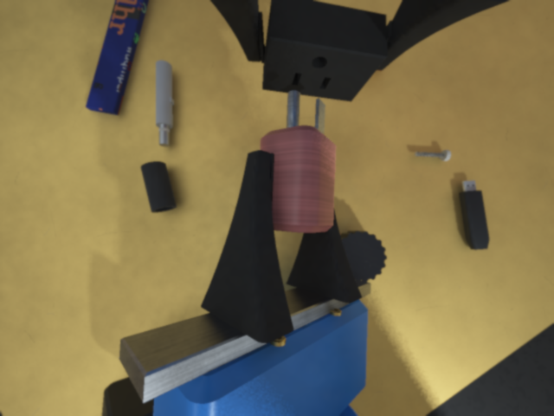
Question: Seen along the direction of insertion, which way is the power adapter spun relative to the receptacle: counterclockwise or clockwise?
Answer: It's spun counterclockwise.

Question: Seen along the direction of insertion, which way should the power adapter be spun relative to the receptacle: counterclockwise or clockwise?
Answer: It should be spun clockwise.

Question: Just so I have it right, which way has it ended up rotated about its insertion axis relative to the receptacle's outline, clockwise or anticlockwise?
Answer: Anticlockwise

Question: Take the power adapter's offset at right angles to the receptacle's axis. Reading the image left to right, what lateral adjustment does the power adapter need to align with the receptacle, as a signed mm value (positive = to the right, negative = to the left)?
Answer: +5.3 mm

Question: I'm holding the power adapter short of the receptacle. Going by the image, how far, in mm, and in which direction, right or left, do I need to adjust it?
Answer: 5.3 mm, right

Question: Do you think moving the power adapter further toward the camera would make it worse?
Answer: Yes

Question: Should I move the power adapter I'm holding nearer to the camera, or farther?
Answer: I should move it farther.

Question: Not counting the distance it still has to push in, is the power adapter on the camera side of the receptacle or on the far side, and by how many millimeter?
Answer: On the camera side, 1.4 mm.

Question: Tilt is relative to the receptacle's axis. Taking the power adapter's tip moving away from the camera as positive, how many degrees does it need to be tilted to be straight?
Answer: 6°
